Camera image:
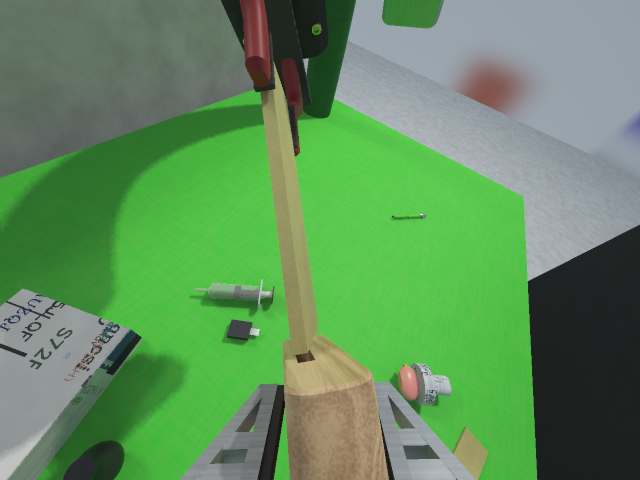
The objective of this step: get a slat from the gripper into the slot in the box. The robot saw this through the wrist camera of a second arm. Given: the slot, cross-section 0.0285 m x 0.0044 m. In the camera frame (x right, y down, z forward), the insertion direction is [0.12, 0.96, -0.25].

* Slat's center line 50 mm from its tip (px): (287, 187)
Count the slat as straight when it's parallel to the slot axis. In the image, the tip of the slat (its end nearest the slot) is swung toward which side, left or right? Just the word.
right
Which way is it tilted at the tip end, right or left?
right
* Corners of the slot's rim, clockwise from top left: (292, 343), (304, 341), (315, 360), (297, 363)
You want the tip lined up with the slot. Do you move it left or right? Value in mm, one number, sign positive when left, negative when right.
2
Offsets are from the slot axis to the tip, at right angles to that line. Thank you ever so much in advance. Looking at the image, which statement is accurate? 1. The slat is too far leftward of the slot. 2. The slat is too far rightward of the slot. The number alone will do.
2
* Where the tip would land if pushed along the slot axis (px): (308, 347)
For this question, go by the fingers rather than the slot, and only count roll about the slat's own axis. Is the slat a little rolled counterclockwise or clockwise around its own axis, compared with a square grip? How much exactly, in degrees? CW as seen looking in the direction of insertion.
Counterclockwise, 1°
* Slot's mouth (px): (301, 350)
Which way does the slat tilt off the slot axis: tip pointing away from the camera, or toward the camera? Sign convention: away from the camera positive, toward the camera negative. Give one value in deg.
6
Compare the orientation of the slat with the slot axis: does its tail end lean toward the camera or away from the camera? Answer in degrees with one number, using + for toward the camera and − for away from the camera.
6
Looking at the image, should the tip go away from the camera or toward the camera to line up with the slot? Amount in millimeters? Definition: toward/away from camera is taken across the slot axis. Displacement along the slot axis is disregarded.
Toward, 3 mm
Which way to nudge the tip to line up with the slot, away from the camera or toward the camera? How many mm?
Toward, 3 mm
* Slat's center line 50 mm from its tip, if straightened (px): (294, 192)
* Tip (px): (307, 338)
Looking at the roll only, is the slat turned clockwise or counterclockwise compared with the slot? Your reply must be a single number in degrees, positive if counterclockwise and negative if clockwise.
-15
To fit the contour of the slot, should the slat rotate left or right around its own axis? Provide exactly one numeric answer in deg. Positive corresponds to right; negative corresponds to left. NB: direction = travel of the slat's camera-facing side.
15
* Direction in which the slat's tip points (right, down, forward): [0.15, 0.98, -0.15]
